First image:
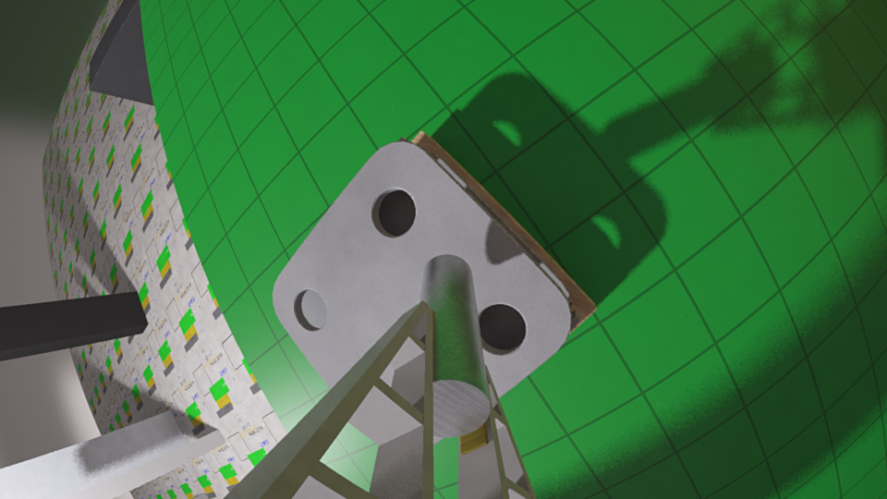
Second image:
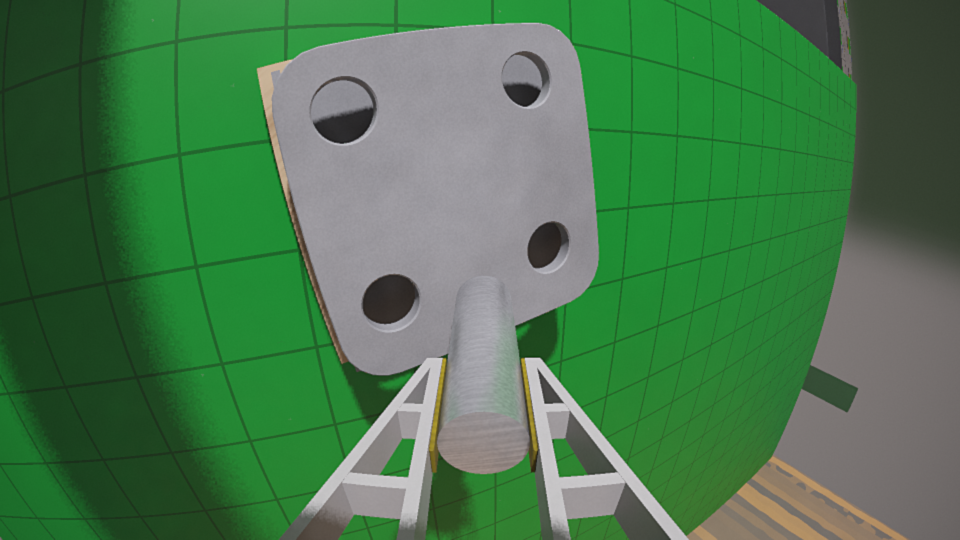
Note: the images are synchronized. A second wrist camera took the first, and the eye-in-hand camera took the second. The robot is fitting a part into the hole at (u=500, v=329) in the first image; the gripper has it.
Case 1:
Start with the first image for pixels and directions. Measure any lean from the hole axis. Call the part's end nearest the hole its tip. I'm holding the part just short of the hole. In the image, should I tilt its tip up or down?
Down
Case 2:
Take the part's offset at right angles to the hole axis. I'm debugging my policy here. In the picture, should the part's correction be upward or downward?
Downward
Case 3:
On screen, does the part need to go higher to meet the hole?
No
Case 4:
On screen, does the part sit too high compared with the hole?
Yes
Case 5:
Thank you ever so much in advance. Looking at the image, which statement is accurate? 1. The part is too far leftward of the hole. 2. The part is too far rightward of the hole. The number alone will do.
1
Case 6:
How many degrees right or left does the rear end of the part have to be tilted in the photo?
17° left.
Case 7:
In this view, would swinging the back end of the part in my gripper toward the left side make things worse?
No
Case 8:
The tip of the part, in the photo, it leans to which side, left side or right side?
left
